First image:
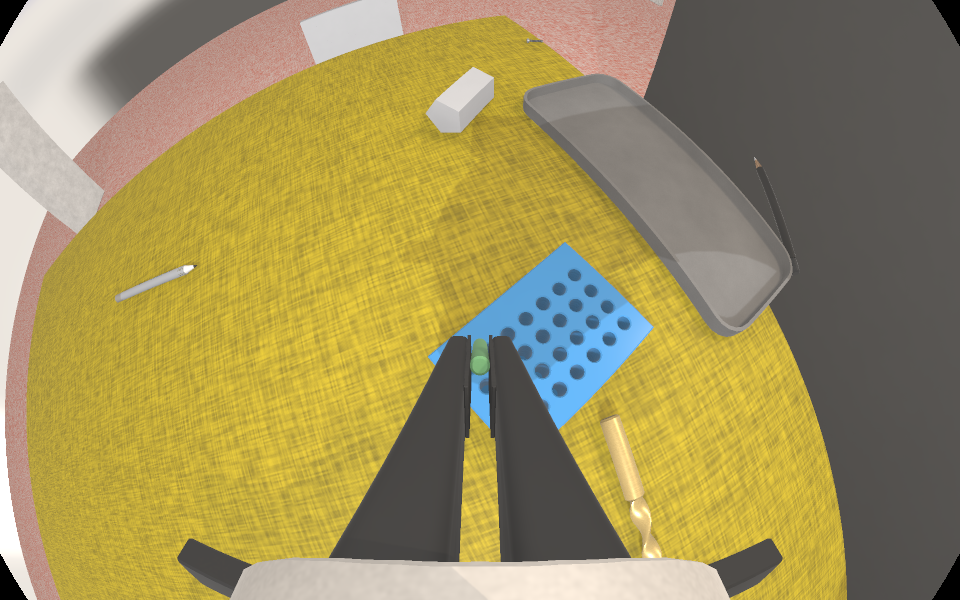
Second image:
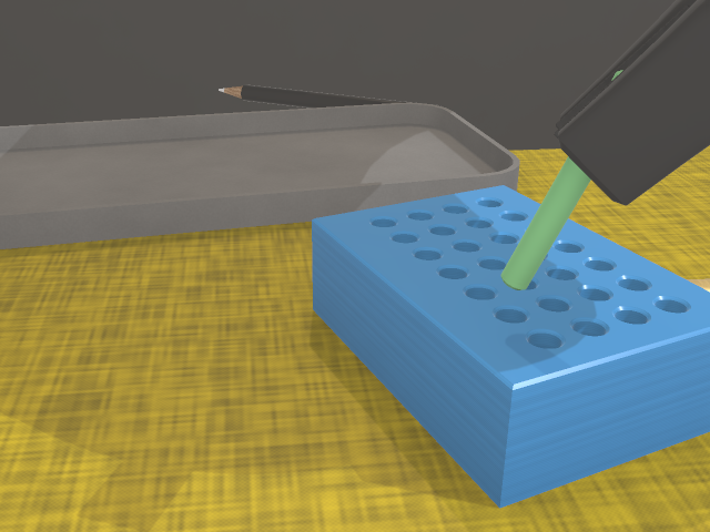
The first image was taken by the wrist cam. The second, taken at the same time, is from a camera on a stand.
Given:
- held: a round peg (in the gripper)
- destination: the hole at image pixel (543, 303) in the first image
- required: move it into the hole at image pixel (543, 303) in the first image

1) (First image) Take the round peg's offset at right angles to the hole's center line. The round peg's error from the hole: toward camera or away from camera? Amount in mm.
Toward camera, 27.5 mm.

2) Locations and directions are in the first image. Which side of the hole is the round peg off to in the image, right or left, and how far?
Left, 23.9 mm

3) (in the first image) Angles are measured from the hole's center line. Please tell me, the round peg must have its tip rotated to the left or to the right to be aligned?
To the right.

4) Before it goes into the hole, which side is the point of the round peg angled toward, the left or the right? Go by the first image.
It's angled toward the left.

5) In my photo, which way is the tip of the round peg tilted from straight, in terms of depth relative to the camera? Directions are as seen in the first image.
Away from the camera

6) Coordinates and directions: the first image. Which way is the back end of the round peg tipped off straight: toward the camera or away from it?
The back end is tipped toward the camera.
